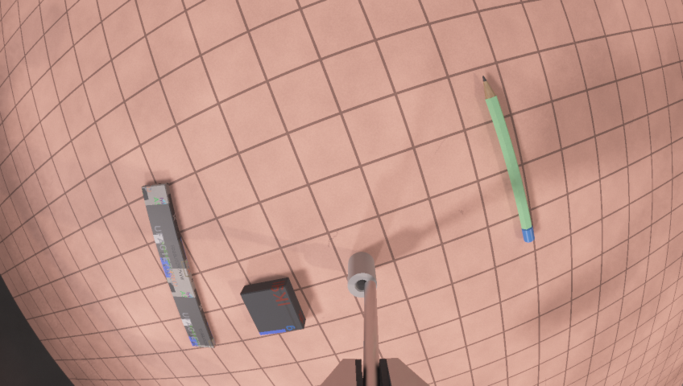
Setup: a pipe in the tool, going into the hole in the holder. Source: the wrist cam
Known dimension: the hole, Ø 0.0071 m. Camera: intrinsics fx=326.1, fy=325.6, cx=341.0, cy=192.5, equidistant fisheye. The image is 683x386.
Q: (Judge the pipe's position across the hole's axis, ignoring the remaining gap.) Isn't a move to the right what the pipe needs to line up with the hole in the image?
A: No
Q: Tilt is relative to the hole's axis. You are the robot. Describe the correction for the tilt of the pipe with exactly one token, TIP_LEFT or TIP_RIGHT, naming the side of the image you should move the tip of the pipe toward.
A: TIP_LEFT
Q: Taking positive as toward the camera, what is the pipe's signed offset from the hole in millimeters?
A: +1.5 mm
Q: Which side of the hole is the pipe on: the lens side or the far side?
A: the lens side
